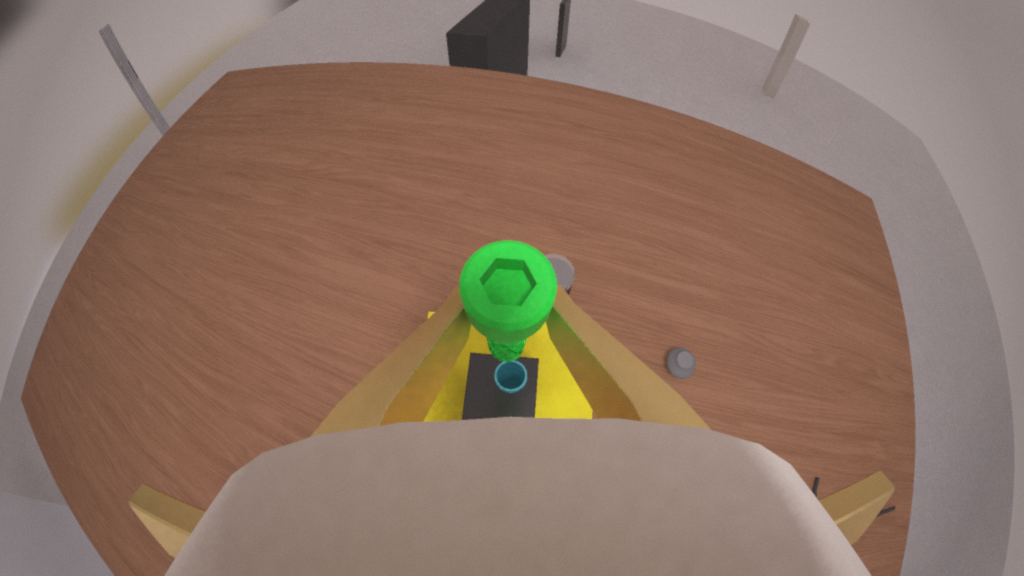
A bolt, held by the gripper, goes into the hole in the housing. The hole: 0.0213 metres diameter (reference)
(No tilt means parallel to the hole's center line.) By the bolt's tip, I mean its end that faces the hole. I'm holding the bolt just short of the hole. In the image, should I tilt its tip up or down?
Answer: Down
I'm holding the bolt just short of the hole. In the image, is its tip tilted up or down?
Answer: Up
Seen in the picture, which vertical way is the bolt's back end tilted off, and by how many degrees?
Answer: Down, 7°
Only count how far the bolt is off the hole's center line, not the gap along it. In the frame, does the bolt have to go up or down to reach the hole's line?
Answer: It has to go up in the frame.
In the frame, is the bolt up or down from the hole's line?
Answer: It's down from the line in the frame.
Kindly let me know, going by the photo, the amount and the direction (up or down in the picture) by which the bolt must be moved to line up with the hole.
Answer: Up, 2.2 mm
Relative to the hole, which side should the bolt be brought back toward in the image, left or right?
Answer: Right
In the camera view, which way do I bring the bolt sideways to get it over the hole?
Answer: To the right
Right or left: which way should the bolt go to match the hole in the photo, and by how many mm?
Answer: Right, 2.6 mm
